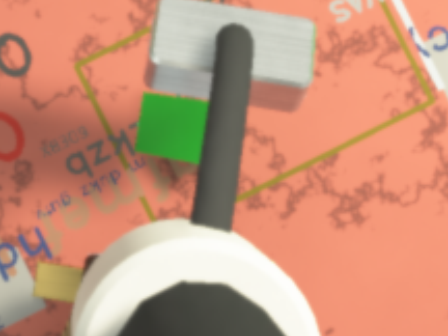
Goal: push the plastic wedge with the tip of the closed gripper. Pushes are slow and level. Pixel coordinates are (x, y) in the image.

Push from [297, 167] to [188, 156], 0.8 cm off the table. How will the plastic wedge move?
It slides, and turns clockwise by about 55° (seen from above).
